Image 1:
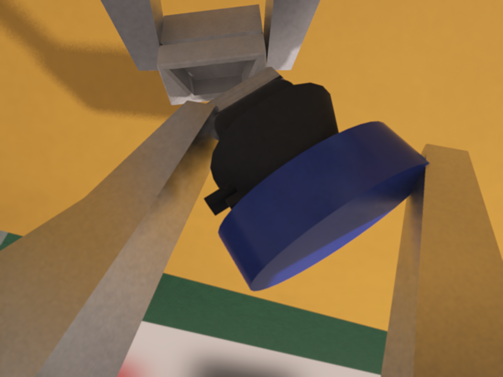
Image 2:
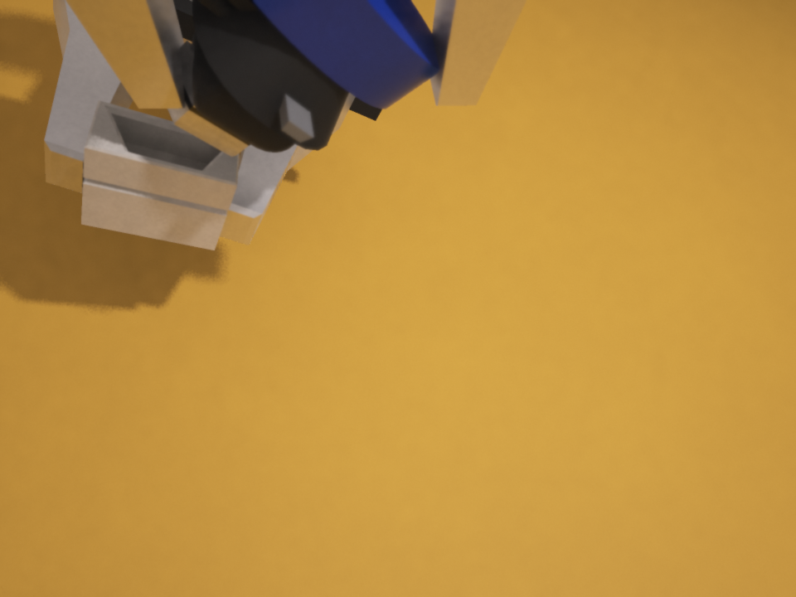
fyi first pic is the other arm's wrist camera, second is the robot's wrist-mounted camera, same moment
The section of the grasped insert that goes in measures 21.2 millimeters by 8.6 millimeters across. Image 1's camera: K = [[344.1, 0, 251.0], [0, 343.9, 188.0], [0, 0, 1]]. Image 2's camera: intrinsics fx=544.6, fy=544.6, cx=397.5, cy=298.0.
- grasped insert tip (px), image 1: (236, 100)
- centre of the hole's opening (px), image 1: (215, 81)
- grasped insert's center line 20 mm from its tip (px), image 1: (280, 152)
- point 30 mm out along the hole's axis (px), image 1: (216, 175)
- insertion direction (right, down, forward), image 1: [-0.06, -0.82, 0.56]
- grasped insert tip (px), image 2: (203, 124)
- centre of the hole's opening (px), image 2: (169, 142)
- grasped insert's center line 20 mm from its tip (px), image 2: (277, 61)
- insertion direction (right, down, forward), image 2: [-0.45, 0.52, 0.73]
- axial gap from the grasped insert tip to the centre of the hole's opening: 0.007 m
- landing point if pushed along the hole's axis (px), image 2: (196, 152)
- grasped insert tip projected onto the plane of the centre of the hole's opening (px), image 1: (235, 81)
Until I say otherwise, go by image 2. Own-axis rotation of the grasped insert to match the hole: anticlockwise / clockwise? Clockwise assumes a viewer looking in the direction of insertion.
clockwise
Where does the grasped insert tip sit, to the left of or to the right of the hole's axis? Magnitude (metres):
right, 0.005 m
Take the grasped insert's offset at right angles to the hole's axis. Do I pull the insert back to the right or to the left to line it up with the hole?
left
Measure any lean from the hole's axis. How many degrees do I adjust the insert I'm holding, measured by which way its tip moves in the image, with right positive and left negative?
26°
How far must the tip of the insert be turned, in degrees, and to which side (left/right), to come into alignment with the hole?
26 degrees, right
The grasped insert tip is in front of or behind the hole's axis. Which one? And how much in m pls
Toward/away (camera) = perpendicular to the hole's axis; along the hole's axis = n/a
0.000 m
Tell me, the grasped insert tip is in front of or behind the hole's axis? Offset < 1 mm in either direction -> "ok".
ok
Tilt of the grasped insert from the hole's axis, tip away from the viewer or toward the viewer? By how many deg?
toward, 1°
